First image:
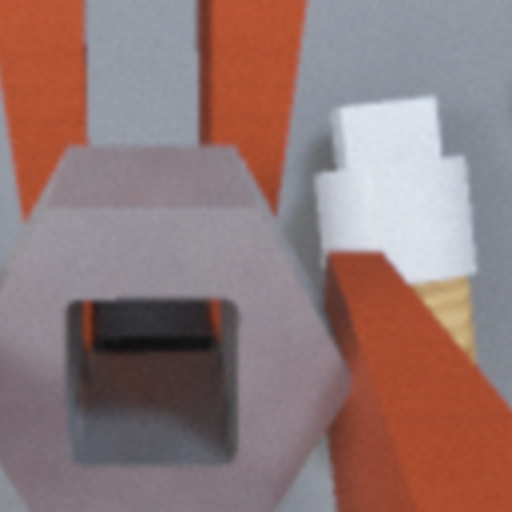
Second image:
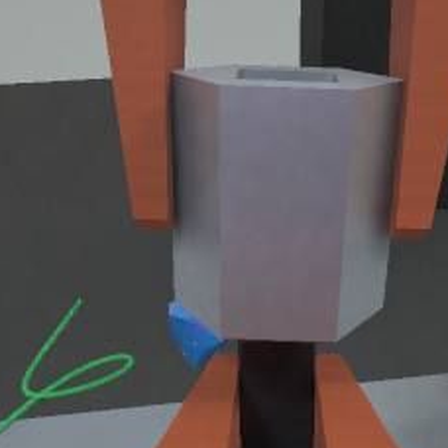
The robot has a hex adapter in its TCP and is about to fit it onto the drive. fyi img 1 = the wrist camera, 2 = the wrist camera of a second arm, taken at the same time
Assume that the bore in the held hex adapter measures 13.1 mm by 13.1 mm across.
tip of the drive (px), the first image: [156, 403]
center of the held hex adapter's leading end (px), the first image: [152, 286]
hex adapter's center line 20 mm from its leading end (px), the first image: [152, 342]
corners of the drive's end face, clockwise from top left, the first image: [101, 353], [209, 350], [209, 453], [103, 455]
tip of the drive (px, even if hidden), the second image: [277, 283]
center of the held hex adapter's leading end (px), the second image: [278, 305]
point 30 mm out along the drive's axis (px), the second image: [277, 84]
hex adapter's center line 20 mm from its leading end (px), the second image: [283, 167]
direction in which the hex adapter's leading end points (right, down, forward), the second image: [-0.03, 0.88, 0.47]
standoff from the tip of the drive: 0.6 mm
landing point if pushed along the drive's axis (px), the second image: [278, 309]
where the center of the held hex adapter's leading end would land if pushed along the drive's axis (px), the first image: [151, 284]

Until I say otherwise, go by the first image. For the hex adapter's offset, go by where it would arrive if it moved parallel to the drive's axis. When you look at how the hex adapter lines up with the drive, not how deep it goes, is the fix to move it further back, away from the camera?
Yes

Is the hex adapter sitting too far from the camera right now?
No

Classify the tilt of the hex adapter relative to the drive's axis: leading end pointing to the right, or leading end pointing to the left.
right

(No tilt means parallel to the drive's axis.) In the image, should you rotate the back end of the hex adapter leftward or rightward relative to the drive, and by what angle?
Rightward, 2°
